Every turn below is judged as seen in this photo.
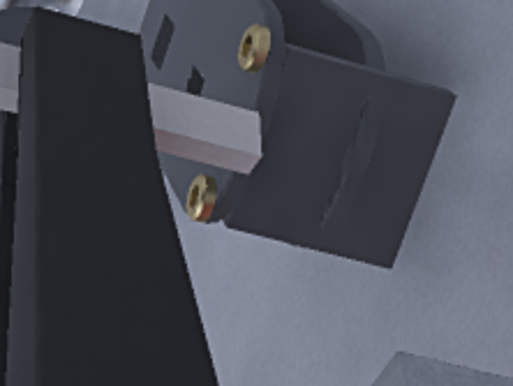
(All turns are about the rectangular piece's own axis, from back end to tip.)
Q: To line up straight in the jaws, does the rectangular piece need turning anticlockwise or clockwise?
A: Anticlockwise
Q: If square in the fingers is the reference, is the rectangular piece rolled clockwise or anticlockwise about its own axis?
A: Clockwise
